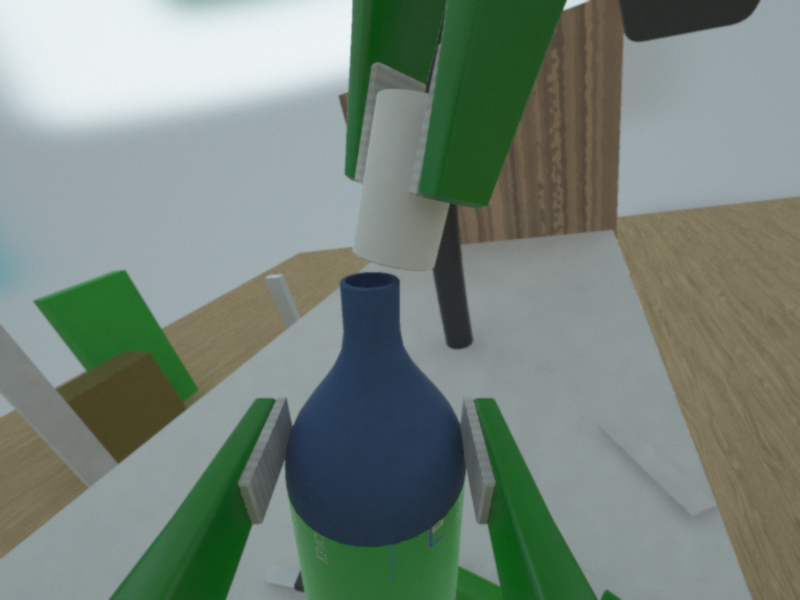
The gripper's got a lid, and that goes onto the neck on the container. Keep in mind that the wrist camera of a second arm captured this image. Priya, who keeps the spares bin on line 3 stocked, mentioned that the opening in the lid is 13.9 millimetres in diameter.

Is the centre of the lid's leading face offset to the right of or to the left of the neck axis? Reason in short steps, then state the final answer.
Leading end at [393, 258], neck at [369, 279]
Gap along the axis ≈ 4.0 mm
Pushed straight on, it lands at [393, 275]
Its miss has a component of 23.8 px to the right
Scale that way ≈ 4.47 px/mm
Offset = 23.8 / 4.47 = 5.3 mm
Final answer: Right

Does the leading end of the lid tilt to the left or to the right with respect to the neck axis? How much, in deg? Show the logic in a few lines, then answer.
Leading end at [393, 258]
30 mm back along its center line: [423, 110]
If it were straight, that would be at [390, 105]
The difference has a component of 32.6 px to the right
At about 5.15 px/mm, that's 32.6 / 5.15 = 6.3 mm
Its rear end leans asin(6.3 / 30) = 12° that way, so its leading end points to the left
Final answer: Left, 12 degrees

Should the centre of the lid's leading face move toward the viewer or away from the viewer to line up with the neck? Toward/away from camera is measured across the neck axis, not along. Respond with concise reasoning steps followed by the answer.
Leading end at [393, 258], neck at [369, 279]
Gap along the axis ≈ 4.0 mm
Pushed straight on, it lands at [393, 275]
Its miss has a component of 3.6 px away from the viewer
Scale that way ≈ 1.32 px/mm
Offset = 3.6 / 1.32 = 2.7 mm
Final answer: Toward

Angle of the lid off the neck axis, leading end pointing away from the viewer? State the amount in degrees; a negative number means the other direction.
-1
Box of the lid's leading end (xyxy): [352, 247, 433, 271]
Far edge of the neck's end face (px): [370, 271]
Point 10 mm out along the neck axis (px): [367, 234]
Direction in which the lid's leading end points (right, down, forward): [-0.20, 0.93, 0.31]
